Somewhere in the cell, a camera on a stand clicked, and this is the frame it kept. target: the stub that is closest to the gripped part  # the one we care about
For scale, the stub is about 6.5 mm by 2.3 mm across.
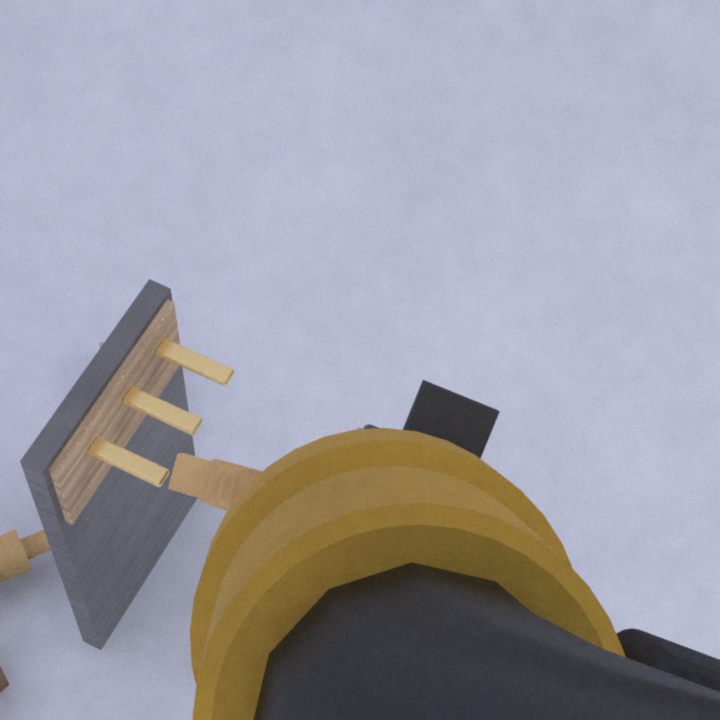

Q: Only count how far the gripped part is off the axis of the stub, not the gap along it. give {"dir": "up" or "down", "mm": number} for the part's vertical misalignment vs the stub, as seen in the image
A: {"dir": "up", "mm": 3.6}
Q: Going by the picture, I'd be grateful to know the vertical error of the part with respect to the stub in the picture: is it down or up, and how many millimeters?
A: Up, 3.6 mm
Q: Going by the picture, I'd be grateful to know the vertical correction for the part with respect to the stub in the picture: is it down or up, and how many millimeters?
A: Down, 3.6 mm
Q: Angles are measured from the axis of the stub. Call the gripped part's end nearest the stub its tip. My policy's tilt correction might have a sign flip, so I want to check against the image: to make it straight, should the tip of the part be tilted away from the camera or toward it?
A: The tip should be tilted away from the camera.
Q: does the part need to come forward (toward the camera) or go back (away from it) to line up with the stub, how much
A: back, 3.6 mm
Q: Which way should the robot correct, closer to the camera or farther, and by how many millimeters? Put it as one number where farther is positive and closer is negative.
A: +3.6 mm
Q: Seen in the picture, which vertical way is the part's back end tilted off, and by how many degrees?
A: Up, 9°
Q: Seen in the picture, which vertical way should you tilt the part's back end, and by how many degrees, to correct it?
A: Down, 9°
